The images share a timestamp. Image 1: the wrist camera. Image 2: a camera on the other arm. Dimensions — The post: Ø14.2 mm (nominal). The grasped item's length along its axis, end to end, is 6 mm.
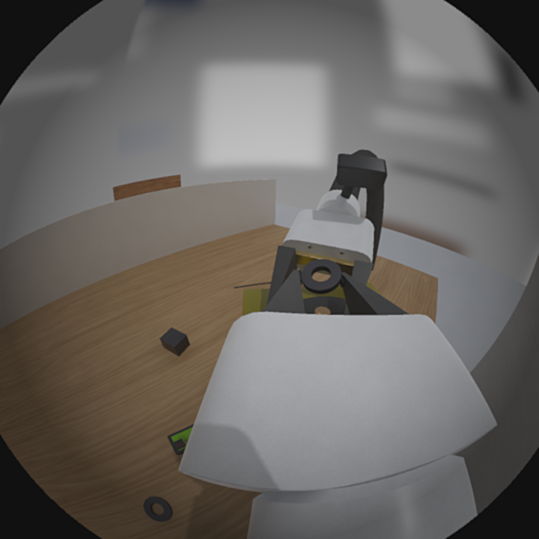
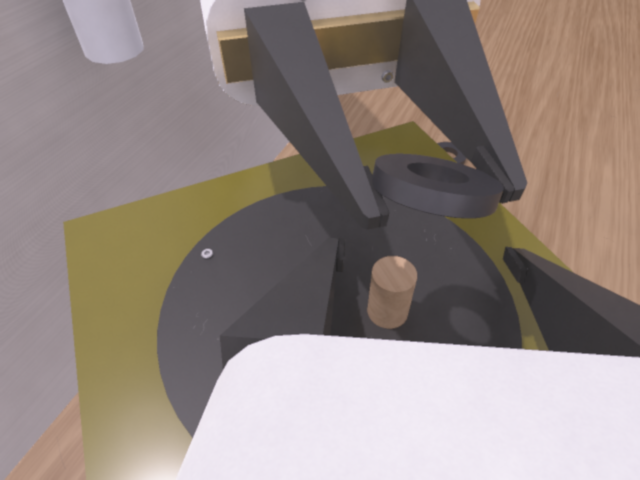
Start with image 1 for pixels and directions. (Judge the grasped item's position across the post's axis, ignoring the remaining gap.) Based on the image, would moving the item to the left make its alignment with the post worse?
Yes
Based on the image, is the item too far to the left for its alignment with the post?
Yes
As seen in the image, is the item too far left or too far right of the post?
Too far left
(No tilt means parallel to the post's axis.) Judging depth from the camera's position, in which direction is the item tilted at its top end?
Toward the camera's position
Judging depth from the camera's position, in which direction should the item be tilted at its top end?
Away from the camera's position
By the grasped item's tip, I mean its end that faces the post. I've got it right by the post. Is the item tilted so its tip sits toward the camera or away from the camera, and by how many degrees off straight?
Tip away from the camera, 22.5°
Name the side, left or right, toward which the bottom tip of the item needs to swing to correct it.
left
